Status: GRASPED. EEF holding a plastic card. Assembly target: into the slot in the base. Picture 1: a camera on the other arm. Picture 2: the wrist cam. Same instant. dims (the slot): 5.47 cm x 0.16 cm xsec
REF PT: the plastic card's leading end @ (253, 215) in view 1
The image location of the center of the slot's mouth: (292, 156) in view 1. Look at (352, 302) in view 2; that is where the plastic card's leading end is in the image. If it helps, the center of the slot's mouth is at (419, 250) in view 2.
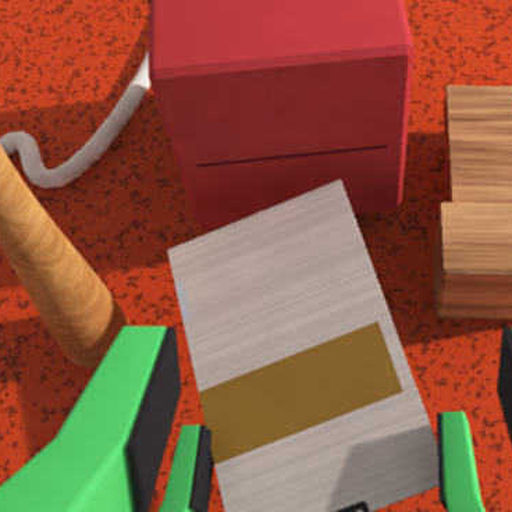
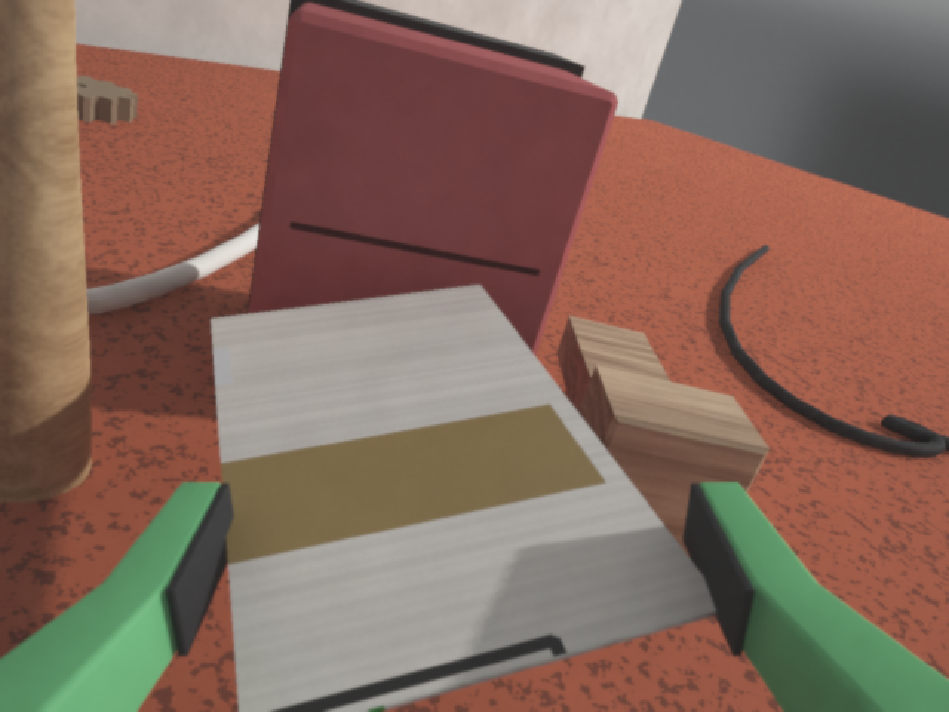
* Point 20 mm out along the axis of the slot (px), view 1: (298, 215)
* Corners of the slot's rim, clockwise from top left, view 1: (199, 164), (385, 144), (384, 148), (200, 167)
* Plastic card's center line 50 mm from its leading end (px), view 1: (300, 378)
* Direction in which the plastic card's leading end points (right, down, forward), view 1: [-0.29, -0.81, 0.51]
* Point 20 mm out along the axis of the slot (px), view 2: (429, 285)
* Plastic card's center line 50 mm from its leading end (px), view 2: (418, 459)
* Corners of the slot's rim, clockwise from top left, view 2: (294, 221), (537, 269), (535, 276), (292, 229)
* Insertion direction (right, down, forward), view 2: [-0.14, -0.46, 0.88]
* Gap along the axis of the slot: 12.7 mm
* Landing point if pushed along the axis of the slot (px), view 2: (351, 278)
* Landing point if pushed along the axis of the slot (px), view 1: (251, 178)

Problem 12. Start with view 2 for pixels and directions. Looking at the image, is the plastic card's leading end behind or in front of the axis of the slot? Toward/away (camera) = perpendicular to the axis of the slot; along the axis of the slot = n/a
Behind

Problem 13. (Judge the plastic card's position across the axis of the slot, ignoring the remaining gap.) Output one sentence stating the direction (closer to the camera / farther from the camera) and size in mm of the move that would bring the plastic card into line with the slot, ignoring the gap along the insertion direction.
Move it 4.4 mm closer to the camera.

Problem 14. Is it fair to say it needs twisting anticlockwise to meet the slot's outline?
No

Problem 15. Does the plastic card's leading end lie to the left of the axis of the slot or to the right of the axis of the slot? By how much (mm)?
Left, 15.3 mm

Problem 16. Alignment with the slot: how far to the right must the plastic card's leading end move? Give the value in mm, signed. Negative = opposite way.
15.3

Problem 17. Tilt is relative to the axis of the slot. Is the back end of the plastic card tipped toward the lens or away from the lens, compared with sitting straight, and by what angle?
Away from the lens, 5°

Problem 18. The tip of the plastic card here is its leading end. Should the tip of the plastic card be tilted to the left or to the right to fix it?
The tip should be tilted to the right.
